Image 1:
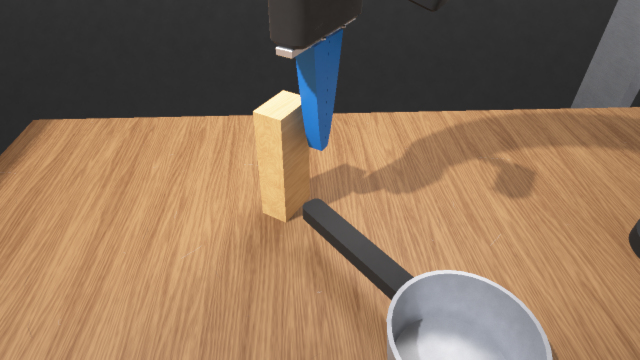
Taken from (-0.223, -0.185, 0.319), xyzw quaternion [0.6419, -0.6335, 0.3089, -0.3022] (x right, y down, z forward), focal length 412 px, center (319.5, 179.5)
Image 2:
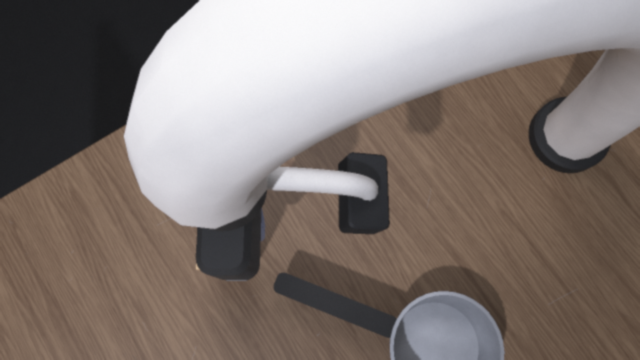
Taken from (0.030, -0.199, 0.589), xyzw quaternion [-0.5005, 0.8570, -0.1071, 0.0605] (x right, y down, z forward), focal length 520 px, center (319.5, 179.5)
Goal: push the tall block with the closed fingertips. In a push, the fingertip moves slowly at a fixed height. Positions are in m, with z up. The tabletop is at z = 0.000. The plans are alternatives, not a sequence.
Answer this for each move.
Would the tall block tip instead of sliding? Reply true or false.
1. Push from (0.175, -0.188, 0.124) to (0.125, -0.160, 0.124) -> true
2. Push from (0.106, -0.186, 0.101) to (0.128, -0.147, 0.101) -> true
